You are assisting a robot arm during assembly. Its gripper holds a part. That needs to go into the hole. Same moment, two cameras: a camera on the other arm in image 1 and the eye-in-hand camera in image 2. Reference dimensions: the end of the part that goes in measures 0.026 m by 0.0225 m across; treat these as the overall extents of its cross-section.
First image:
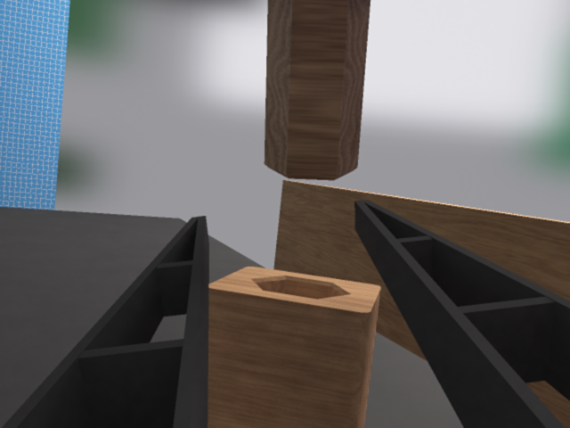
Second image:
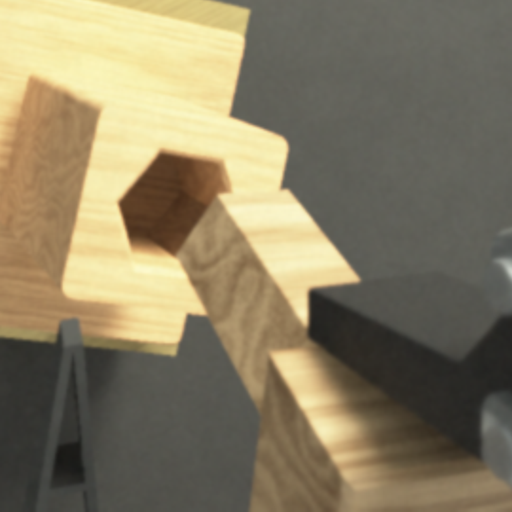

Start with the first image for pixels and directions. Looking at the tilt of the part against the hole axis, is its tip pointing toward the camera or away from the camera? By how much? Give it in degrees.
15° away
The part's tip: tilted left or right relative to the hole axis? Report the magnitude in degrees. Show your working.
Tip at (310, 169)
30 mm back along its center line: (316, 58)
If it were straight, that would be at (322, 60)
The difference has a component of 6.3 px left
At about 3.73 px/mm, that's 6.3 / 3.73 = 1.7 mm
Its tail end leans asin(1.7 / 30) = 3° that way, so its tip points right
Final answer: 3° right
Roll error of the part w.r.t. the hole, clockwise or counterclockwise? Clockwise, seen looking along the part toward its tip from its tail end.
Counterclockwise
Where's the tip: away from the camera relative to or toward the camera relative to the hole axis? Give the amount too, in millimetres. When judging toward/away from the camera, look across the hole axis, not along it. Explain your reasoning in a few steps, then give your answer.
The first image: tip at (310, 169), hole at (300, 286)
The second image: tip at (244, 247), hole at (179, 214)
Let g be the gap along the axis, d the offset away from the first image's camera, and s the offset to the right in the first image
s ≈ -0.6 mm
In the first image it looks 32.4 mm out along the axis: 0.98 g + 0.2 d = 32.4
In the second image it looks -1.3 mm across the axis (down is positive): -0.84 d - 0.54 s = -1.3
Solving: g = 32.7 mm, d = 1.9 mm
Final answer: 1.9 mm away
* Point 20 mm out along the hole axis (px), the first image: (307, 215)
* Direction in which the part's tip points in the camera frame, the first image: [-0.03, 0.94, 0.34]
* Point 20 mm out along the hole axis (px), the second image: (218, 239)
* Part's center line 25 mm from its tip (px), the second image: (299, 331)
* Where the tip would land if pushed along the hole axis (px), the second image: (177, 204)
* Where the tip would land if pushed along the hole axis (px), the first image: (298, 284)
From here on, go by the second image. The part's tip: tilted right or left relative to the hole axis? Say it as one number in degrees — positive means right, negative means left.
4
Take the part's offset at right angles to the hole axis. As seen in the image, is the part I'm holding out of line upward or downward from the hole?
upward
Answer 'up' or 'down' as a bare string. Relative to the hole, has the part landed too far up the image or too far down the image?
up
